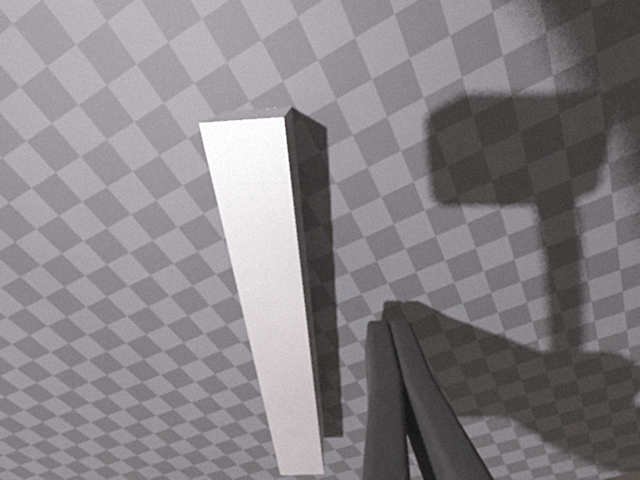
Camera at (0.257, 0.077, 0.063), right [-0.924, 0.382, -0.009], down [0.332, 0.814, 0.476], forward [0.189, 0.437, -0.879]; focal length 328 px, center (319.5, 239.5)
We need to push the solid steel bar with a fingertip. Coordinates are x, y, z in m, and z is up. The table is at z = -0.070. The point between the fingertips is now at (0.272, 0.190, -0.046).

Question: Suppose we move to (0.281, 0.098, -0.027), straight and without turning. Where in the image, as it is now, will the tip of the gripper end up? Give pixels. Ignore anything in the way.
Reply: (274, 176)

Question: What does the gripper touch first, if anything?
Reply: Nothing

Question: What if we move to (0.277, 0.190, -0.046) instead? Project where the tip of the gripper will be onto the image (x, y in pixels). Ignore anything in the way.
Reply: (376, 341)

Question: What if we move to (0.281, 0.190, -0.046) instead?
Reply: (368, 343)
